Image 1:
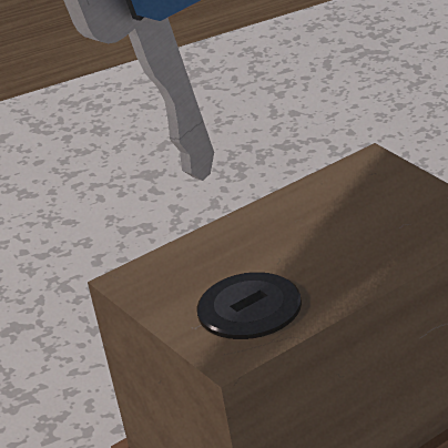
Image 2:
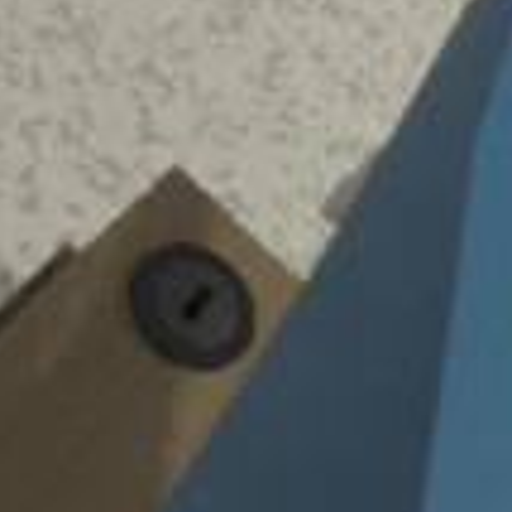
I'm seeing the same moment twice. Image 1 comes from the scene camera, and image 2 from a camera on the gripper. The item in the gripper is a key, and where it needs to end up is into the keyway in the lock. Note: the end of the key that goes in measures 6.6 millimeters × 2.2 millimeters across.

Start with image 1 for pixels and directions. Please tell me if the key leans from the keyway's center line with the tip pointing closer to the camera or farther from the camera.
Farther

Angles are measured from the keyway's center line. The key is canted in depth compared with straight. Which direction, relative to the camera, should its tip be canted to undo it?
Toward the camera

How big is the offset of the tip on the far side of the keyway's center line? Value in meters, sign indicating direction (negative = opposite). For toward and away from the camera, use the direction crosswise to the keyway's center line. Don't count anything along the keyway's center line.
-0.001

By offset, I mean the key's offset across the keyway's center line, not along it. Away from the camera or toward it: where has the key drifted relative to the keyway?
Toward it

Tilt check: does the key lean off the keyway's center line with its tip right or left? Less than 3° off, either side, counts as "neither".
Right

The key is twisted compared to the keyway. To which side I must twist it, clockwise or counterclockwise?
Clockwise
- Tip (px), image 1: (201, 175)
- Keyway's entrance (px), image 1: (248, 301)
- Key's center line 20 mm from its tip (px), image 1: (168, 81)
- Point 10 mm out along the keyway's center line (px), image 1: (241, 256)
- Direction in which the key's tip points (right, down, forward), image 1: [0.10, 0.69, 0.71]
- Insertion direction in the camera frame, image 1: [0.01, 0.80, 0.60]
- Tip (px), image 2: (327, 215)
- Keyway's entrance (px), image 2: (197, 304)
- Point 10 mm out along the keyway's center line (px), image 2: (231, 279)
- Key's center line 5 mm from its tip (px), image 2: (351, 193)
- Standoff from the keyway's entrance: 0.028 m
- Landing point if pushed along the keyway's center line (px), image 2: (220, 293)
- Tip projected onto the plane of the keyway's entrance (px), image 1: (225, 307)

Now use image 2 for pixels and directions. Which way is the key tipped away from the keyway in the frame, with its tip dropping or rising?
dropping

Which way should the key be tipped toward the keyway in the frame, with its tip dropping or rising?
rising

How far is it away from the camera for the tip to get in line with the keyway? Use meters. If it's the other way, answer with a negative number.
-0.004
